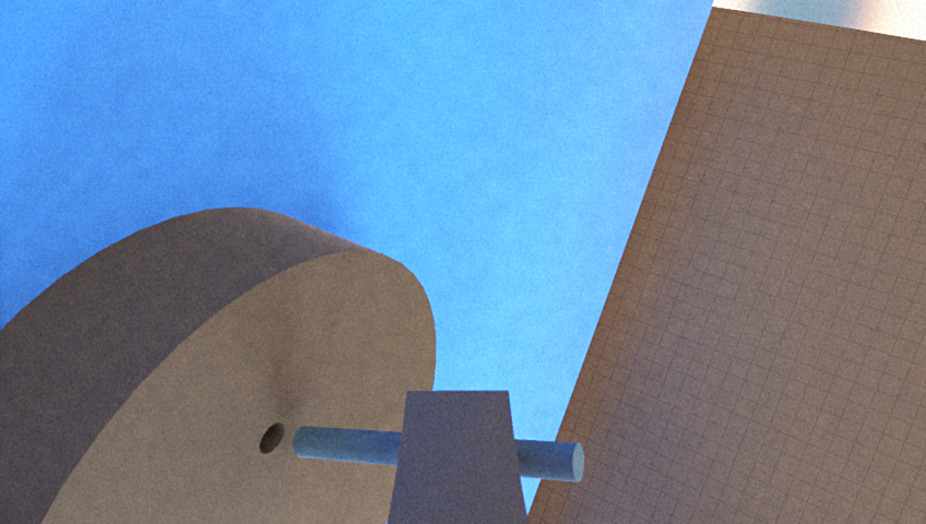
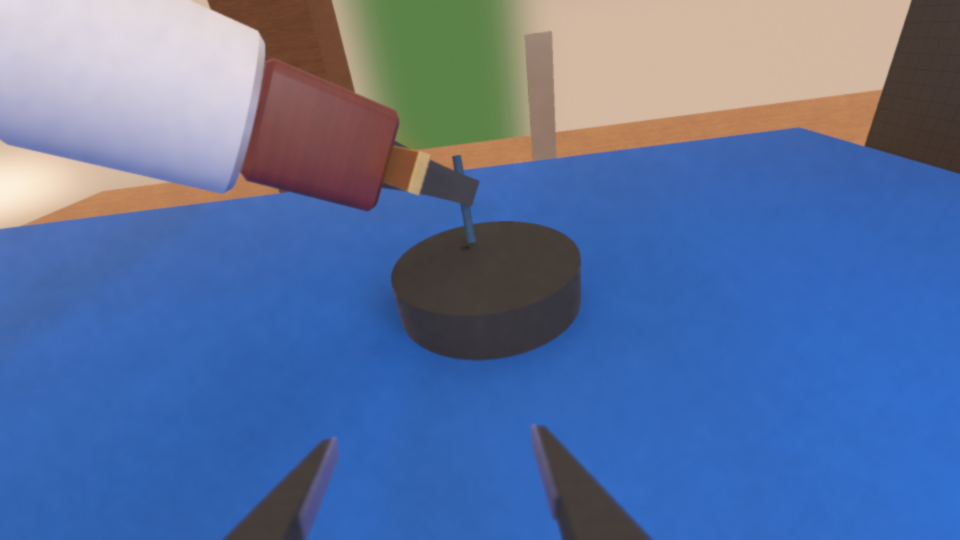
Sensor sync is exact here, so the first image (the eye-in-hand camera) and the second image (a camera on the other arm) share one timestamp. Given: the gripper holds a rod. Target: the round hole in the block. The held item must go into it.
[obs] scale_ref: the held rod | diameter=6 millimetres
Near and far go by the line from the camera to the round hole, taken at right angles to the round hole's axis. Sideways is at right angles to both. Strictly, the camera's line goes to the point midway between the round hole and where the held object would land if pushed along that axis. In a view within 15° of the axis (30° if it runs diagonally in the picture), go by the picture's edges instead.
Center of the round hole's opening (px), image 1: (272, 438)
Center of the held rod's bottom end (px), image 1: (303, 441)
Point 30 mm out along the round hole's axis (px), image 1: (398, 513)
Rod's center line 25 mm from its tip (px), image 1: (410, 449)
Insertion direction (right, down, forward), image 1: [-0.85, -0.33, 0.41]
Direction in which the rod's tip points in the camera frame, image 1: [-0.89, 0.07, 0.45]
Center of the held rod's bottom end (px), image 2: (471, 242)
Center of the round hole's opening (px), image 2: (464, 248)
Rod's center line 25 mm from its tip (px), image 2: (465, 204)
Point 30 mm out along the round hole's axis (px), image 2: (457, 205)
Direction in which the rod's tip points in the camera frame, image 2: [0.17, 0.98, 0.11]
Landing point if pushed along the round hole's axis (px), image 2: (472, 247)
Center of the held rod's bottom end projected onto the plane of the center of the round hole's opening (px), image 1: (289, 433)
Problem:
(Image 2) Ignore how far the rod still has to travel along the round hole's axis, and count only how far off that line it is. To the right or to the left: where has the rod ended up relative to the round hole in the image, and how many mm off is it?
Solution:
To the right, 5 mm
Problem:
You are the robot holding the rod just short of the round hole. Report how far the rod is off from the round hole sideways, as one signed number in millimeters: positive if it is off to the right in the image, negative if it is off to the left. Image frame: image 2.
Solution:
+5 mm
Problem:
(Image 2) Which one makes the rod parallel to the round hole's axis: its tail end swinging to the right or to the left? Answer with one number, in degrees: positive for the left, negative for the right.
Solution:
-1
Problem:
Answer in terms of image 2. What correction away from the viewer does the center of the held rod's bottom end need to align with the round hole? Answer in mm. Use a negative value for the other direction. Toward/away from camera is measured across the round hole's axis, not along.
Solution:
0
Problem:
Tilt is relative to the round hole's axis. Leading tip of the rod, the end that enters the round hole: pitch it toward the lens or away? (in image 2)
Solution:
Away
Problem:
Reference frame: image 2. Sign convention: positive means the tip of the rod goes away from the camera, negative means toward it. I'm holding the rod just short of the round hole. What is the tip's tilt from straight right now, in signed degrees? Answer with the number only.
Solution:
-23
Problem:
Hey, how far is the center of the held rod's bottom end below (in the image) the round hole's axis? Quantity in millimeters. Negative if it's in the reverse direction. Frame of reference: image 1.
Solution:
-2
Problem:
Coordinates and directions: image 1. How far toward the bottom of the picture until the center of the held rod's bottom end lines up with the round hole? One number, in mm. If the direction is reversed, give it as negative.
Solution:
2
